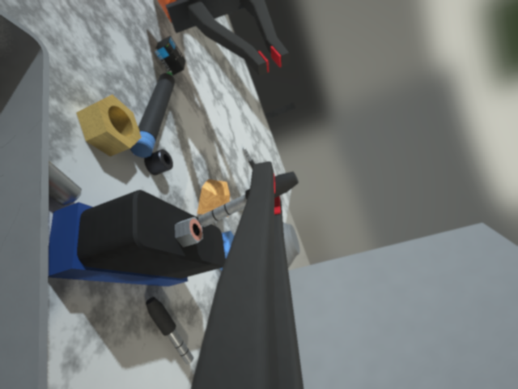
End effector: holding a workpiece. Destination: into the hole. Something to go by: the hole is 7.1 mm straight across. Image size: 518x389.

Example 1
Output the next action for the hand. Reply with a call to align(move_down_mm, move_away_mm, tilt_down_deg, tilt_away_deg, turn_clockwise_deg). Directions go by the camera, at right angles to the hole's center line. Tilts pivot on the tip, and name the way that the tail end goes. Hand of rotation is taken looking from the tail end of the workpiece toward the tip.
align(3.0, -0.3, 7, 1, 0)
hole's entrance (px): (196, 229)
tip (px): (201, 221)
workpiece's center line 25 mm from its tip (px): (241, 202)
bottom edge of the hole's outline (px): (198, 236)
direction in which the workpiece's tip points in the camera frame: [-0.87, 0.41, 0.27]
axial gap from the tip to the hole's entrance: 3.9 mm
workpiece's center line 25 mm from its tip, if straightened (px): (243, 208)
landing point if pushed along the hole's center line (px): (194, 224)
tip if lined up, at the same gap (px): (202, 227)
